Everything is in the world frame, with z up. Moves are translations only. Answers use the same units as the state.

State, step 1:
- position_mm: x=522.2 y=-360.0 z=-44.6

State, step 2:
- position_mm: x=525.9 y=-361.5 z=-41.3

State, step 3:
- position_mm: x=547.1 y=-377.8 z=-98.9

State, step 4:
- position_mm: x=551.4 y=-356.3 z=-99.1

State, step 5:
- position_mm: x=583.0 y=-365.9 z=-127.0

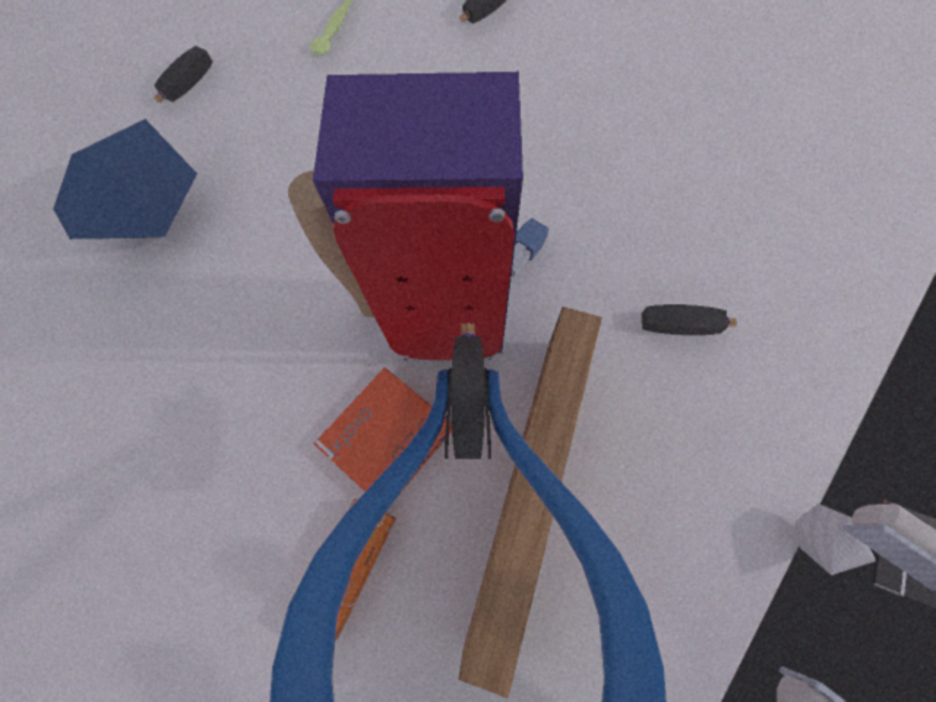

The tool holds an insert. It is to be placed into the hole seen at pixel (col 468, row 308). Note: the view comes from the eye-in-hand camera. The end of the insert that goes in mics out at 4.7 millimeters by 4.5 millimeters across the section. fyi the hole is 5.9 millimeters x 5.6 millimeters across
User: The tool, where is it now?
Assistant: x=583.0 y=-365.9 z=-127.0

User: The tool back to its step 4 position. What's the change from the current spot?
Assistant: x=-31.6 y=9.6 z=27.9

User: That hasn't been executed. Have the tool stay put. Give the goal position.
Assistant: x=583.0 y=-365.9 z=-127.0
